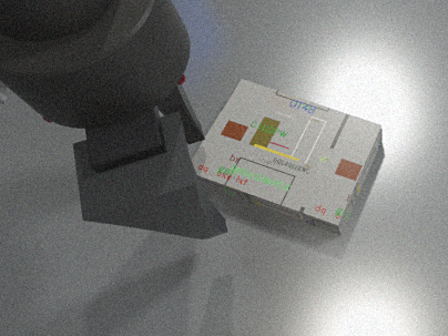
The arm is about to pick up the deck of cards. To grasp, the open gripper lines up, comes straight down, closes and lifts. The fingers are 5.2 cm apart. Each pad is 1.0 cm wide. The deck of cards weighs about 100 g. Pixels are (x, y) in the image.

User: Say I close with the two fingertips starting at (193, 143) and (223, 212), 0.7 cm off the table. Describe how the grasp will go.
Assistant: It slips out as the fingers close.
